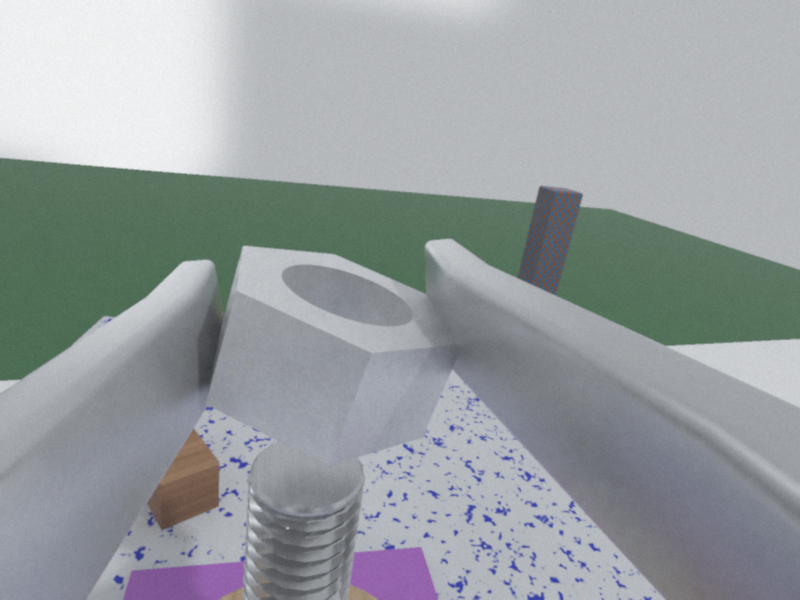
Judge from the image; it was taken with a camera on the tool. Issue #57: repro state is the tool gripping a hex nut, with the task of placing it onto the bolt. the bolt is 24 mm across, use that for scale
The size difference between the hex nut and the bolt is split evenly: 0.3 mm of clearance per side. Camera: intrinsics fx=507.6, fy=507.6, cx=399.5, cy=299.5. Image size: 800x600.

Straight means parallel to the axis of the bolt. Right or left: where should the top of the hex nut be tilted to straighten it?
left

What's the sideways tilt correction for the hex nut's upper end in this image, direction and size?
Left, 12°

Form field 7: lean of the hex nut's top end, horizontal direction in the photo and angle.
Right, 12°
